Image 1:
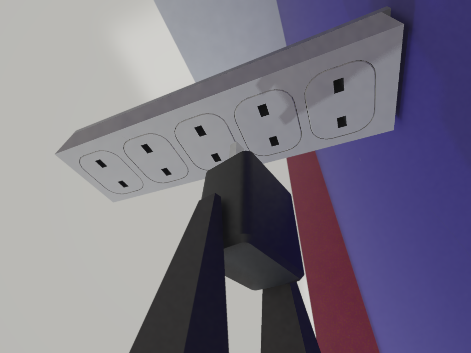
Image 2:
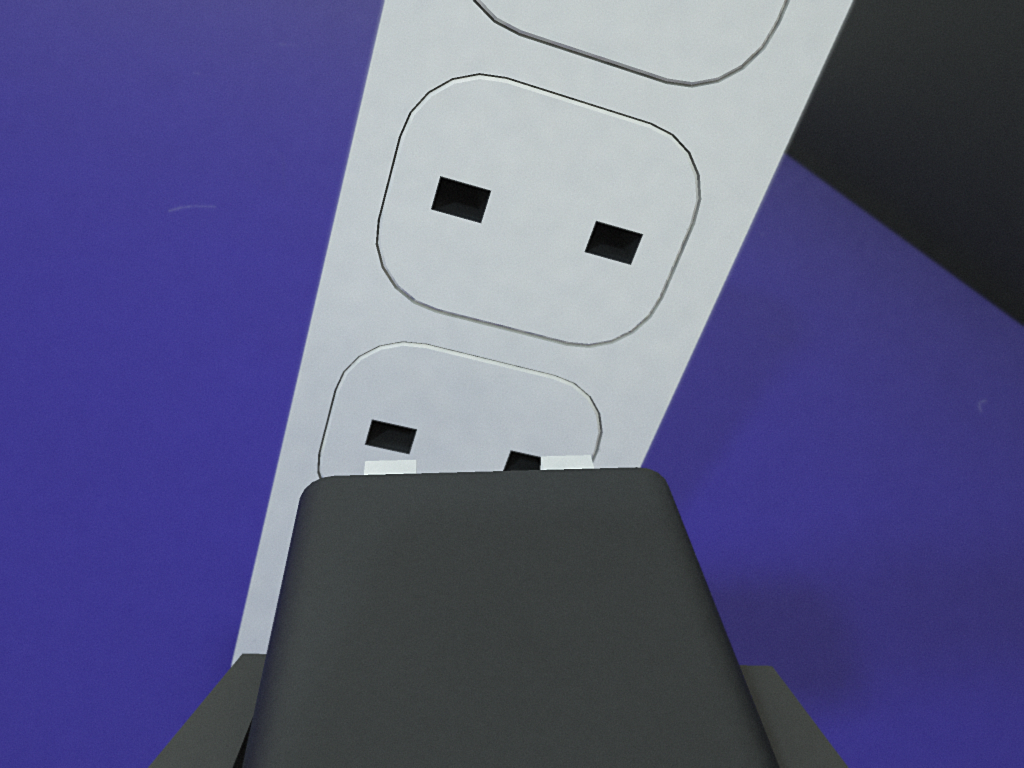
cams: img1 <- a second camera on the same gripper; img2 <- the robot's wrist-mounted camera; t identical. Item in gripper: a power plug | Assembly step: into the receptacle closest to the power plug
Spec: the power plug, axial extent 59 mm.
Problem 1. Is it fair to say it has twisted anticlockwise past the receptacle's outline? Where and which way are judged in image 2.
Yes

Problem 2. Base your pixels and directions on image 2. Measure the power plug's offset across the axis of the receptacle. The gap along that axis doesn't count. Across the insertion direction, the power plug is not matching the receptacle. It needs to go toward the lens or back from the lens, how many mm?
Back from the lens, 12.0 mm.

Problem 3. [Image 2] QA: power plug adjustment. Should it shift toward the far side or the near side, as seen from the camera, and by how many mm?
Far side, 12.0 mm

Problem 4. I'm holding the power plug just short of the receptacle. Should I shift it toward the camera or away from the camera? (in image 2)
I should shift it away from the camera.

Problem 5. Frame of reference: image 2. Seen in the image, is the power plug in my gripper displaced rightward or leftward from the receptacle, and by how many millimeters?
Rightward, 2.4 mm

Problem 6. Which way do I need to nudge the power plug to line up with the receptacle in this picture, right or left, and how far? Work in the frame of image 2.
Left, 2.4 mm

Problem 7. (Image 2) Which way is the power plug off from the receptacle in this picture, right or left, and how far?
Right, 2.4 mm
